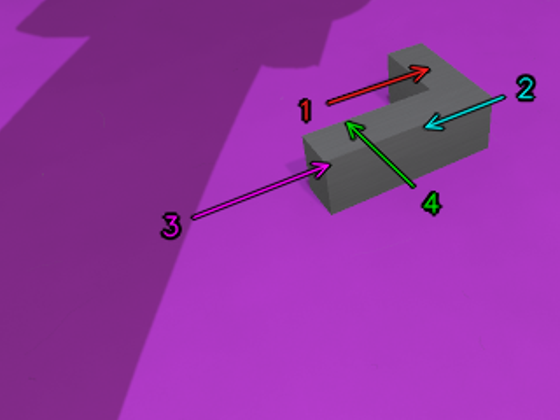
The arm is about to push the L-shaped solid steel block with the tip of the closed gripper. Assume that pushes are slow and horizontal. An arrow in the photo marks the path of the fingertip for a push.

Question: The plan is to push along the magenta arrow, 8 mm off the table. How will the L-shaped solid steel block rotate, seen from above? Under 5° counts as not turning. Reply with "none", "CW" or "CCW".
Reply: none
